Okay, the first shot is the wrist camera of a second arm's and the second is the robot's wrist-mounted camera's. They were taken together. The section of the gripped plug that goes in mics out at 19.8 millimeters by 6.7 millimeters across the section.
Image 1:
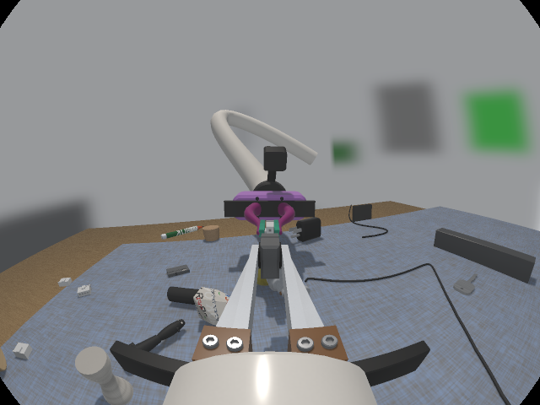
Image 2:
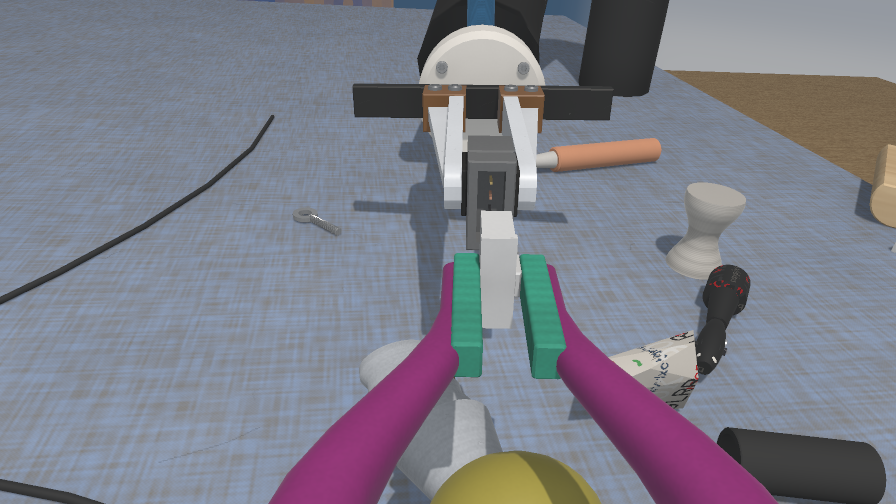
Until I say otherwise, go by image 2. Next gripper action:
It's lined up and straight, so guide it straight in.

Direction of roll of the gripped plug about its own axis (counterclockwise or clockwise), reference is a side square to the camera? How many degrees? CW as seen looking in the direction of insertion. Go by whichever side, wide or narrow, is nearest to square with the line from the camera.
7 degrees clockwise
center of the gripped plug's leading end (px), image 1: (270, 237)
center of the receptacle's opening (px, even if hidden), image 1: (270, 248)
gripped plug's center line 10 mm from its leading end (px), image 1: (270, 233)
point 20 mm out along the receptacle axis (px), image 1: (270, 238)
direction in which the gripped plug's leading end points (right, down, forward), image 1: [0.00, 0.20, -0.98]
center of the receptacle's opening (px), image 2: (490, 207)
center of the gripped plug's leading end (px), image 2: (494, 250)
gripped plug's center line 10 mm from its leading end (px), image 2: (496, 272)
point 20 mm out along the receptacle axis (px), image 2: (493, 242)
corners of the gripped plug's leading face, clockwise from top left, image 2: (480, 210), (511, 210), (506, 287), (478, 287)
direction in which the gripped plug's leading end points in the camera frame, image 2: [0.03, -0.47, 0.88]
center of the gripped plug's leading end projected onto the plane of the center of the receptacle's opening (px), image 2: (490, 207)
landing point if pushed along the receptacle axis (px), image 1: (270, 248)
